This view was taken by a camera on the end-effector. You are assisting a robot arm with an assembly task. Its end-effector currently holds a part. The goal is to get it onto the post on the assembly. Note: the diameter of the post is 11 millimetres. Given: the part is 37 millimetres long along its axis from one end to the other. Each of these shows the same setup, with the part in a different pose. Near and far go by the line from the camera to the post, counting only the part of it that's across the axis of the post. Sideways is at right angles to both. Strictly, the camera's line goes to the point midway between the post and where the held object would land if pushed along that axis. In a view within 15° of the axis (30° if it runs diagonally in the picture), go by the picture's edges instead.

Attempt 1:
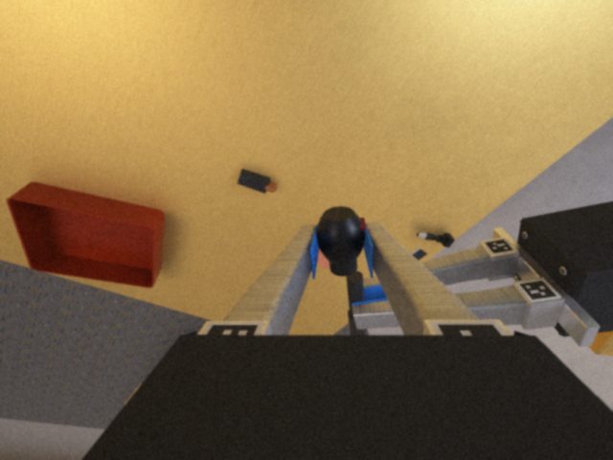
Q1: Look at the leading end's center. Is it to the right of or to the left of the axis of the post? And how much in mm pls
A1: left, 6.3 mm
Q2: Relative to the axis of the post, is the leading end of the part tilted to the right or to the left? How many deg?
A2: 0 degrees
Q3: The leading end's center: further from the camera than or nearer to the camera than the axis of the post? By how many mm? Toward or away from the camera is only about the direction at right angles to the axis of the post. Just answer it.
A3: nearer, 9.1 mm
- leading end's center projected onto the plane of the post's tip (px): (345, 287)
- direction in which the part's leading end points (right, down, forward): [0.14, 0.85, 0.51]

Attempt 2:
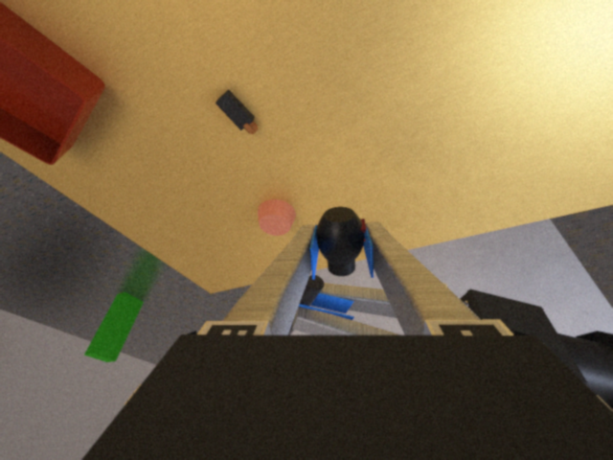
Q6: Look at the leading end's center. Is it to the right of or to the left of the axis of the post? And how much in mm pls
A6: right, 7.2 mm
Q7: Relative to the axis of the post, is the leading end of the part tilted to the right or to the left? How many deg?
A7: right, 29 degrees
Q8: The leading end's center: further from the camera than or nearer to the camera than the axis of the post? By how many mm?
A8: further, 8.2 mm
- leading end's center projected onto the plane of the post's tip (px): (331, 281)
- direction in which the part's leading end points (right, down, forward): [0.10, 0.84, 0.54]

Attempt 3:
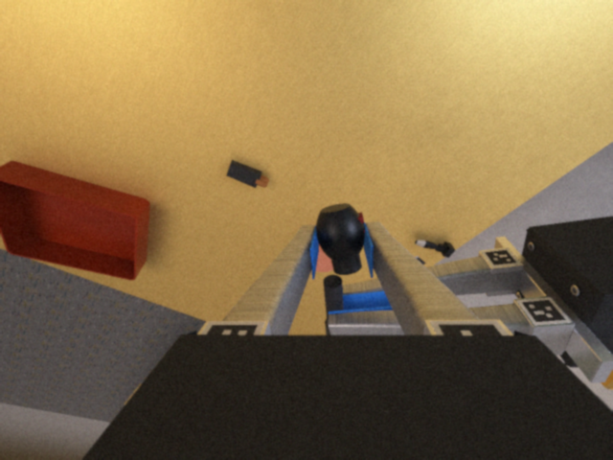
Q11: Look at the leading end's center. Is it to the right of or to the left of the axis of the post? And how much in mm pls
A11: right, 9.0 mm
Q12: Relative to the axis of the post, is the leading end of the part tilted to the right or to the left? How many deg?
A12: right, 9 degrees
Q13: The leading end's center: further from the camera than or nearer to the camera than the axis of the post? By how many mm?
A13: further, 6.1 mm
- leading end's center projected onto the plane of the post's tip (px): (347, 273)
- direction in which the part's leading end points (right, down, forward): [0.23, 0.93, 0.27]

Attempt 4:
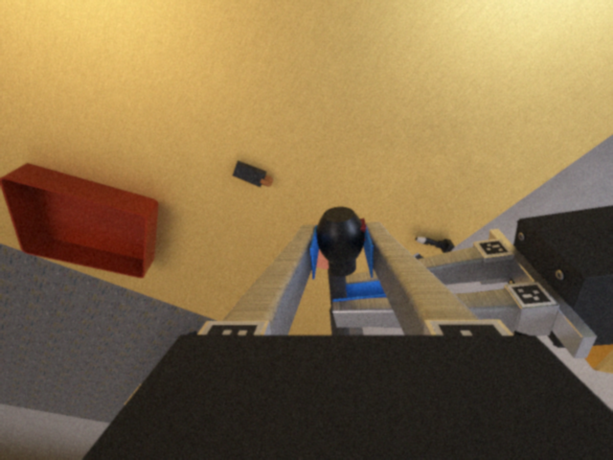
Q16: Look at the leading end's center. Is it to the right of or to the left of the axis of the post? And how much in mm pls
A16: right, 3.7 mm
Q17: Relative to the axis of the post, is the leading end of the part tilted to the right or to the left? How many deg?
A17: right, 1 degree
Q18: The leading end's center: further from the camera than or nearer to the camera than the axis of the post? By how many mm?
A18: nearer, 2.3 mm
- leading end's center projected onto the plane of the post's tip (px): (342, 272)
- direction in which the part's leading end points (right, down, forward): [0.12, 0.84, 0.53]

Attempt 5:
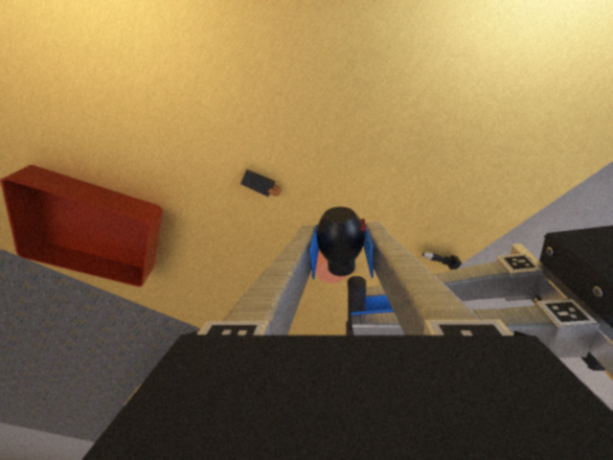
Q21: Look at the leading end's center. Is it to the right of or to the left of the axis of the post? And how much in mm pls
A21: left, 8.9 mm
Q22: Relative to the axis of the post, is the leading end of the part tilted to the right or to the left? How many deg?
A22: right, 1 degree
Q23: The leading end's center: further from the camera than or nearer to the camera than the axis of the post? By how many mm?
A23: further, 6.5 mm
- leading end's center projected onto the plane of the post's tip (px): (341, 274)
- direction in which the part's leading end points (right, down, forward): [0.10, 0.84, 0.54]

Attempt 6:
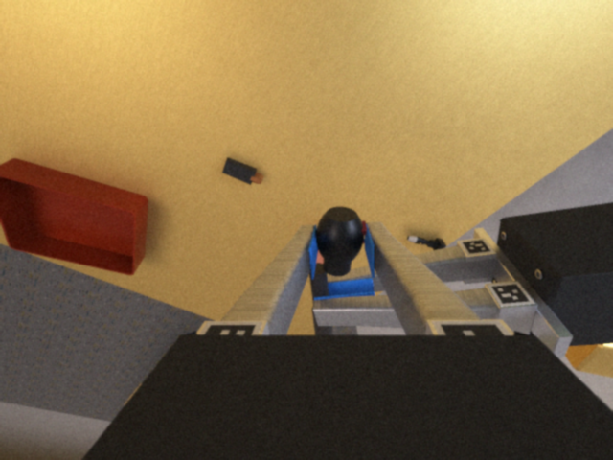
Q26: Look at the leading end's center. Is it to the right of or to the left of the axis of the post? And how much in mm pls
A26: right, 11.5 mm
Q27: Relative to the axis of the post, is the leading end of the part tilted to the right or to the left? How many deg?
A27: left, 7 degrees
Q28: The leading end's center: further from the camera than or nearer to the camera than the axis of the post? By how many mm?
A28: nearer, 1.5 mm
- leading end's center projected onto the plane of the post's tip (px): (336, 268)
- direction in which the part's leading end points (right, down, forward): [-0.01, 0.84, 0.54]

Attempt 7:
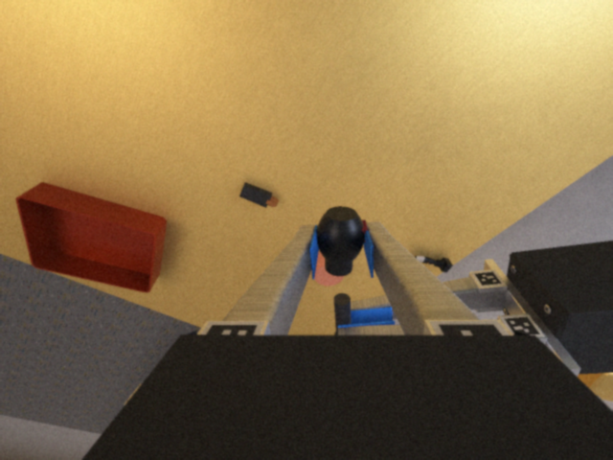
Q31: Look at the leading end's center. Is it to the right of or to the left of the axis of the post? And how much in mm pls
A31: left, 1.2 mm
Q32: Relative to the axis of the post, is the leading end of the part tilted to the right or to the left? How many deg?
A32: left, 5 degrees
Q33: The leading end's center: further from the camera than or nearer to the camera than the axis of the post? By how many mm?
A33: nearer, 3.2 mm
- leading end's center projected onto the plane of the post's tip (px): (340, 302)
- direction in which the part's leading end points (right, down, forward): [0.02, 0.85, 0.52]

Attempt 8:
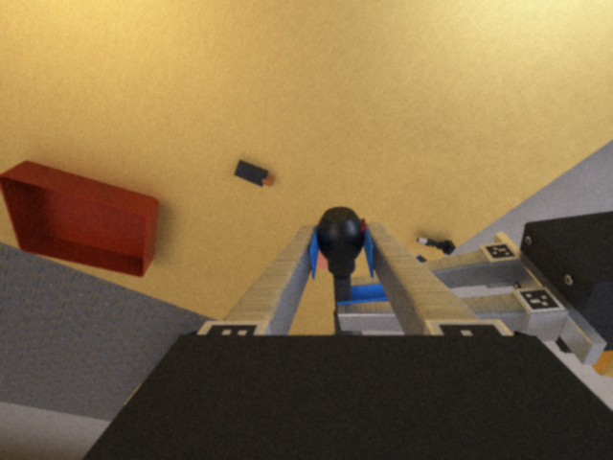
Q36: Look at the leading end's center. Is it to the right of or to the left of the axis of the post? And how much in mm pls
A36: 0.0 mm
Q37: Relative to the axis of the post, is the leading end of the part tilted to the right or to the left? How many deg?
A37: 0 degrees
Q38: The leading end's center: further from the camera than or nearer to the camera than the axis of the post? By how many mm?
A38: 0.0 mm
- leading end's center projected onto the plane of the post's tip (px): (341, 273)
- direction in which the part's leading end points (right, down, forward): [0.10, 0.84, 0.54]
